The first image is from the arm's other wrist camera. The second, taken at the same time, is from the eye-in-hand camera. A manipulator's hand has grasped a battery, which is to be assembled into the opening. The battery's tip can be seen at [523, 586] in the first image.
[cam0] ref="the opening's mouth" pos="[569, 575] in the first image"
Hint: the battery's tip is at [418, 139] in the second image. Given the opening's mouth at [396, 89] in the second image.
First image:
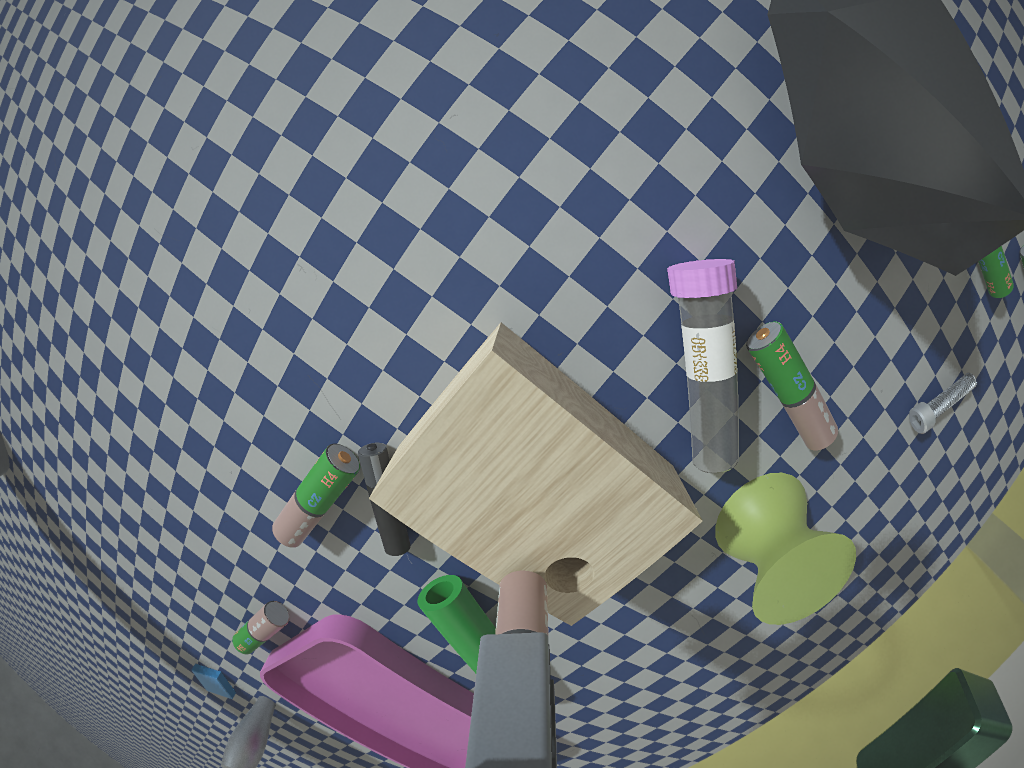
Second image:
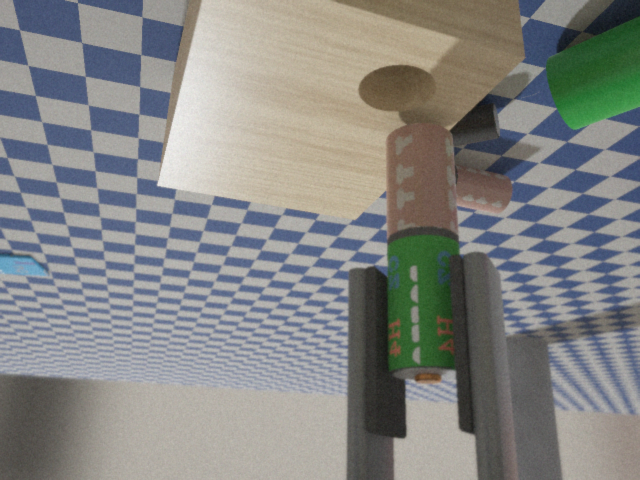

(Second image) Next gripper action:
Move the battery 4.1 mm left and 13.5 mm closer to the camera. Then push it straight in.
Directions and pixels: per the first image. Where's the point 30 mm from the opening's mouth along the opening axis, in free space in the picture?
[576, 651]
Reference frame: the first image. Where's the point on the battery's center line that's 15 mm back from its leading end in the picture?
[522, 622]
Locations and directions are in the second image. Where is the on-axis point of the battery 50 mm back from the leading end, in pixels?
[427, 375]
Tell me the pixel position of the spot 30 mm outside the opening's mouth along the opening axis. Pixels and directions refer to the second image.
[400, 229]
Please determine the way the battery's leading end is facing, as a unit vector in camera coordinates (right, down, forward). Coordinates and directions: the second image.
[0.02, -0.93, 0.37]
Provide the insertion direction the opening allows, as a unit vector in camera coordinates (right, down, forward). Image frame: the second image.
[0.02, -0.93, 0.37]
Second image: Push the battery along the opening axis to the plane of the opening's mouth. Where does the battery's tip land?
[418, 125]
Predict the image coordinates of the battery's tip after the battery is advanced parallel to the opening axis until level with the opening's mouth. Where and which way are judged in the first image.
[523, 578]
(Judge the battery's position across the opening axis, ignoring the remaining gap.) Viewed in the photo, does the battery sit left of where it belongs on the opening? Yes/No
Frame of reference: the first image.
Yes
